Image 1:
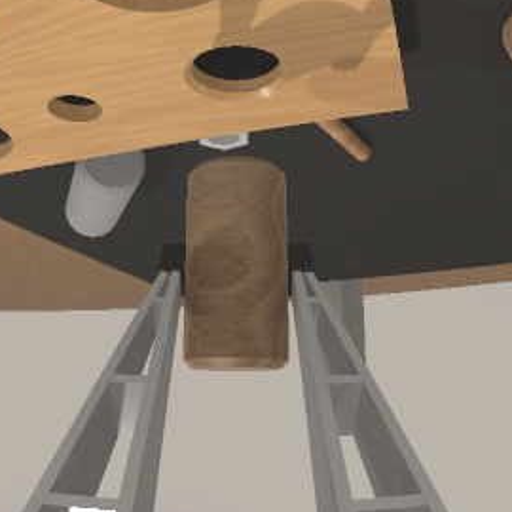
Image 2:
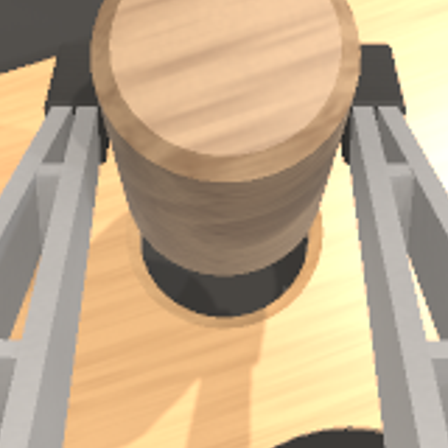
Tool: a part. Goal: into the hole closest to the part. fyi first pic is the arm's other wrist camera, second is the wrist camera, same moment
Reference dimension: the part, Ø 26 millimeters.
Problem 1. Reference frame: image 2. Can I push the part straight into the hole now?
Yes. It's lined up and straight, so push it straight in.
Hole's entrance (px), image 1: (236, 75)
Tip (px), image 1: (236, 172)
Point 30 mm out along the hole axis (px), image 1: (236, 172)
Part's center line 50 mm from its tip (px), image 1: (235, 363)
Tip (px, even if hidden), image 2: (224, 181)
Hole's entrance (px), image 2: (224, 231)
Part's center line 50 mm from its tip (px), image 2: (225, 48)
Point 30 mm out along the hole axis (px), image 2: (224, 182)
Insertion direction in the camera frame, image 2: [0.02, 0.43, 0.90]
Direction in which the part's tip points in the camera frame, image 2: [0.02, 0.43, 0.90]
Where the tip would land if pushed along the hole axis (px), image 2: (224, 231)
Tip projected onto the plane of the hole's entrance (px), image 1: (236, 75)
